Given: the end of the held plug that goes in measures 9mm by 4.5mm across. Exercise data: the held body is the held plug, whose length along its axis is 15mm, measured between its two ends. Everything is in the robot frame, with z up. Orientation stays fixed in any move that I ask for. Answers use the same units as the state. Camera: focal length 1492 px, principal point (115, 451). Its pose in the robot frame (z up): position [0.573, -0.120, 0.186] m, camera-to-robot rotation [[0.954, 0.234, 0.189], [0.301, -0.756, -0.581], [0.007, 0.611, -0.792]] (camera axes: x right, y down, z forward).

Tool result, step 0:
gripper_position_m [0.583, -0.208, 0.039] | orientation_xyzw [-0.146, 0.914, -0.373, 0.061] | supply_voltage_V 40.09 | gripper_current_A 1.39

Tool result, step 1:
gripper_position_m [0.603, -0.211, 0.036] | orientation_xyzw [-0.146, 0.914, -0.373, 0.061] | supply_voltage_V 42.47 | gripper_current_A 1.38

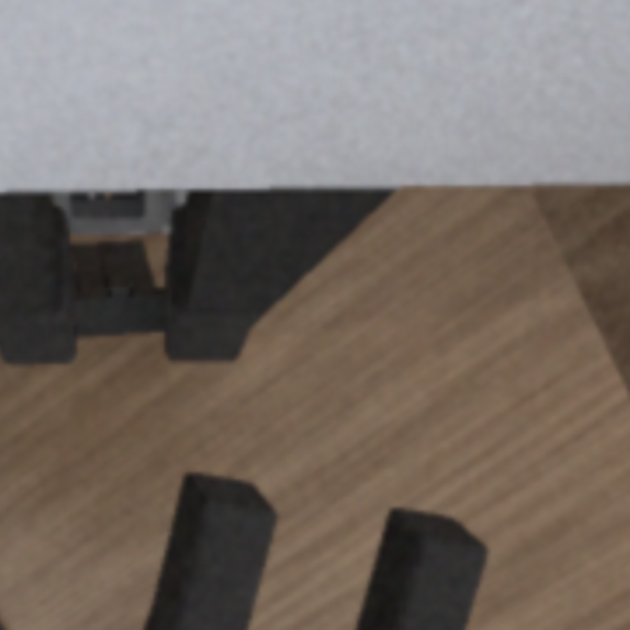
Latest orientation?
[-0.146, 0.914, -0.373, 0.061]
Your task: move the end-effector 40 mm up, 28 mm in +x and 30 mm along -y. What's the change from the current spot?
[0.028, -0.030, 0.040]
